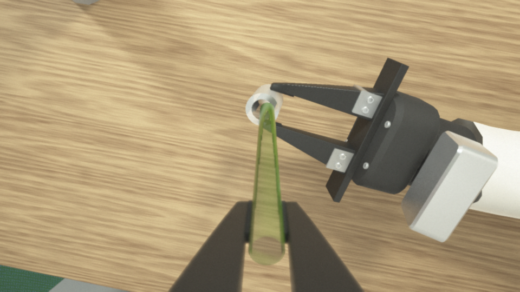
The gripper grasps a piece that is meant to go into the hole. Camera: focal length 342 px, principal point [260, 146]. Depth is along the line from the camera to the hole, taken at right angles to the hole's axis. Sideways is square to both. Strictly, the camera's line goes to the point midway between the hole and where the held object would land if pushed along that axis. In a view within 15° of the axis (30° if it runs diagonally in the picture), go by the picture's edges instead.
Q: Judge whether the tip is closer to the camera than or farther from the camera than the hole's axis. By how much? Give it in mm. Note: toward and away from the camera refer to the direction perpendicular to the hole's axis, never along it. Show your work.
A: Tip at [267, 109], hole at [262, 109]
Gap along the axis ≈ 3.5 mm
Pushed straight in, it lands at [267, 108]
Its miss has a component of 4.2 px closer to the camera
Scale that way ≈ 1.45 px/mm
Offset = 4.2 / 1.45 = 2.9 mm
Final answer: 2.9 mm closer
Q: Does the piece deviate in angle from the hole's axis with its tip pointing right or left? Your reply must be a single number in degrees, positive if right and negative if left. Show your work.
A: Tip at [267, 109]
50 mm back along its center line: [267, 133]
If it were straight, that would be at [254, 132]
The difference has a component of 11.0 px right
At about 1.92 px/mm, that's 11.0 / 1.92 = 5.7 mm
Its rear end leans asin(5.7 / 50) = 7° that way, so its tip points left
Final answer: -7
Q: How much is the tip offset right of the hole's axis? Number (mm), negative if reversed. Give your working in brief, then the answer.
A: Tip at [267, 109], hole at [262, 109]
Gap along the axis ≈ 3.5 mm
Pushed straight in, it lands at [267, 108]
Its miss has a component of 4.3 px right
Scale that way ≈ 1.5 px/mm
Offset = 4.3 / 1.5 = 2.9 mm
Final answer: 2.9
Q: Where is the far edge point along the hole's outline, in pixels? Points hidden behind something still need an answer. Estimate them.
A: [257, 118]
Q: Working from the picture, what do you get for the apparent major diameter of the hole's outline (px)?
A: 22
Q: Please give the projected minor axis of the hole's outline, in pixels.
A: 21
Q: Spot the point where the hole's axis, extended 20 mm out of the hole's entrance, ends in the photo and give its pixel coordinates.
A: [257, 117]
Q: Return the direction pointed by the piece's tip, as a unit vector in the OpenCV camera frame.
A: [0.02, -0.35, 0.94]
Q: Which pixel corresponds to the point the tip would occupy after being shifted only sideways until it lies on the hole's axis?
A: [261, 111]
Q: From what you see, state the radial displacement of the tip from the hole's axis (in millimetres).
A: 4.1
